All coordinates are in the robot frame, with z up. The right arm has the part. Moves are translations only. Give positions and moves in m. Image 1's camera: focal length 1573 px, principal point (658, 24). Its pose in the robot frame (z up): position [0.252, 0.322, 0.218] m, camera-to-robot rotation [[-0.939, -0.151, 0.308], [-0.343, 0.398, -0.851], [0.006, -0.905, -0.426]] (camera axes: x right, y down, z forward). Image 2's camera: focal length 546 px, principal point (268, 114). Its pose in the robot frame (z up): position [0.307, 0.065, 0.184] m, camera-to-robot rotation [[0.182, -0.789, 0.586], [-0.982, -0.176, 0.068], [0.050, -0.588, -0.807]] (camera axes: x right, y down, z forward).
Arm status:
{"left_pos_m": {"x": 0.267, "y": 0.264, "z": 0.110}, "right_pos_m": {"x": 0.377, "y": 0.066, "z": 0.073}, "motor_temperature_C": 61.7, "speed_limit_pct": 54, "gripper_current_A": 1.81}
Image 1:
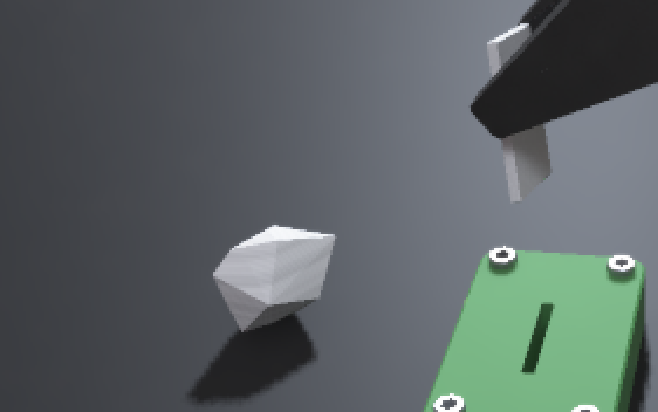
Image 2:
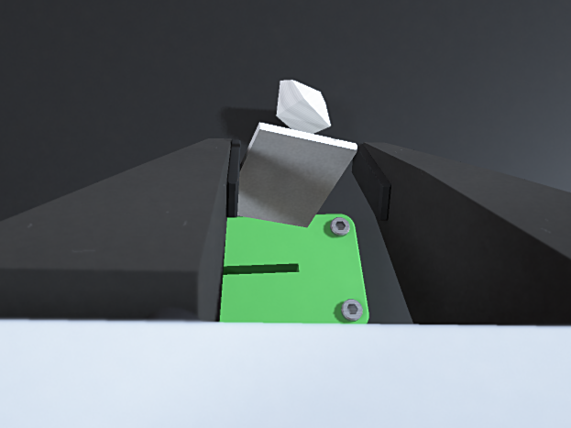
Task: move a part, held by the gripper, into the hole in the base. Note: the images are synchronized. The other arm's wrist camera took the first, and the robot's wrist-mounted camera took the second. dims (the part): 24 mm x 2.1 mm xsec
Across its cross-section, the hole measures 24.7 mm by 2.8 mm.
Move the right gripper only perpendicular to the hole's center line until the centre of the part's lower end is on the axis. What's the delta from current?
{"x": 0.000, "y": 0.000, "z": 0.000}

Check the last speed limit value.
54%
